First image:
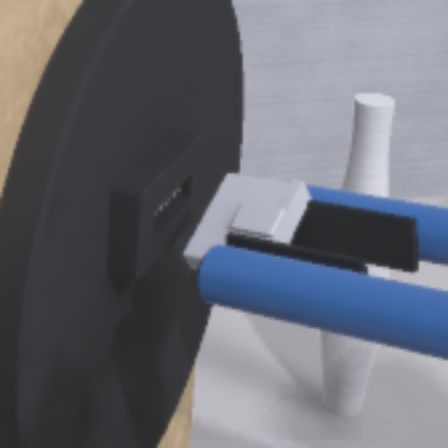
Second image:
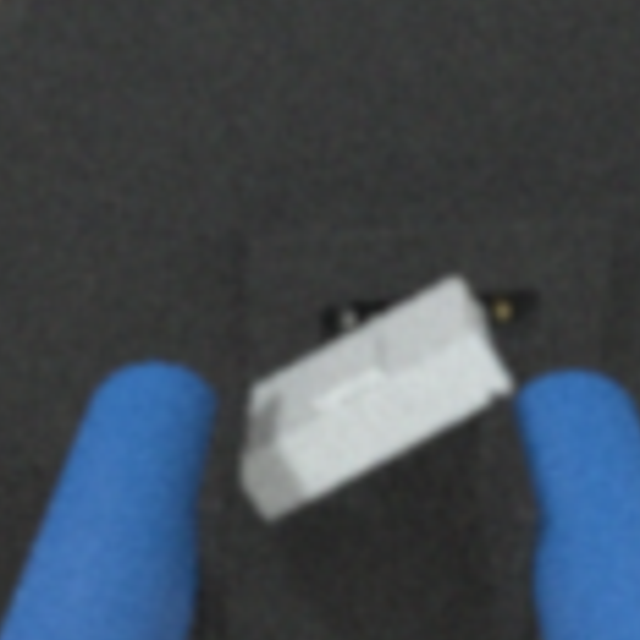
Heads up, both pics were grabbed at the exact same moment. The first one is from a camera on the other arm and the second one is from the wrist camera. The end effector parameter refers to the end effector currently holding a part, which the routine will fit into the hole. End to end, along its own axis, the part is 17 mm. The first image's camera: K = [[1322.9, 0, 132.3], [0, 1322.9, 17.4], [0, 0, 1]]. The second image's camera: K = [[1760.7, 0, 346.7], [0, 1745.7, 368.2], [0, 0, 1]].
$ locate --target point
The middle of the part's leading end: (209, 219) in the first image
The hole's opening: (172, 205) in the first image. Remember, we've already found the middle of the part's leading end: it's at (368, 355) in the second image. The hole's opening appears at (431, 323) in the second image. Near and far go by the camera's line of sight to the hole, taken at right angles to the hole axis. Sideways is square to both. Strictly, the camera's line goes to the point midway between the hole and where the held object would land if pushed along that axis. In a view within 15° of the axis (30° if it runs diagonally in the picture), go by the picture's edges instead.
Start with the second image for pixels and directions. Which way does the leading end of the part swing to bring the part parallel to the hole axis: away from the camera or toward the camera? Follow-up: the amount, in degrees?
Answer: Toward, 13 degrees
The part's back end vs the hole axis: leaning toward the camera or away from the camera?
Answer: Toward
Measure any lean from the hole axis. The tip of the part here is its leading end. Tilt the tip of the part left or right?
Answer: Left
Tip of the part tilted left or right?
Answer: Right
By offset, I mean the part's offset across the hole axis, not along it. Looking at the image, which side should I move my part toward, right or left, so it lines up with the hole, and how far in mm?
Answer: Right, 6.4 mm
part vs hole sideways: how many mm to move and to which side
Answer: 6.4 mm, right
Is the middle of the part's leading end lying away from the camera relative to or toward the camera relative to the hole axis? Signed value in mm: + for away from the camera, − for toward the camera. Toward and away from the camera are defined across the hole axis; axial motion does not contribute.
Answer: -6.6
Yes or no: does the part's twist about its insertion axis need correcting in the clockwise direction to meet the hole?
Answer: Yes
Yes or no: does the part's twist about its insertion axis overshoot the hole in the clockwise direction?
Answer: No
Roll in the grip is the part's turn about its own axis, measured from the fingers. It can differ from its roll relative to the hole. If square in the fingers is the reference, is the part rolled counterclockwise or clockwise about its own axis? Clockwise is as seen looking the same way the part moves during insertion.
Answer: Counterclockwise
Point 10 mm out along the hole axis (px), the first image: (219, 215)
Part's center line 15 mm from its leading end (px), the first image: (276, 232)
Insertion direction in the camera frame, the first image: [-0.92, -0.16, 0.36]
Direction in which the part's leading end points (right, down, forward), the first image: [-0.81, -0.07, 0.59]
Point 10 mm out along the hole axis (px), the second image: (460, 373)
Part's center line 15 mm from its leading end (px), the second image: (369, 419)
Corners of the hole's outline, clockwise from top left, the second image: (321, 304), (541, 289), (536, 342), (320, 358)
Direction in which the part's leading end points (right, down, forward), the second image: [0.00, -0.34, 0.94]
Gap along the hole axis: 10.8 mm
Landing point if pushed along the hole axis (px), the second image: (341, 302)
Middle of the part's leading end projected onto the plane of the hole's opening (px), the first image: (157, 208)
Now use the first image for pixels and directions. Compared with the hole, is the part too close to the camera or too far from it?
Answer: Too close
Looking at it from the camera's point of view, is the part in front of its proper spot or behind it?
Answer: front
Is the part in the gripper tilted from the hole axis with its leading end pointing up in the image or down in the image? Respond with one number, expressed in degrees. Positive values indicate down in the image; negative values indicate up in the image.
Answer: 1
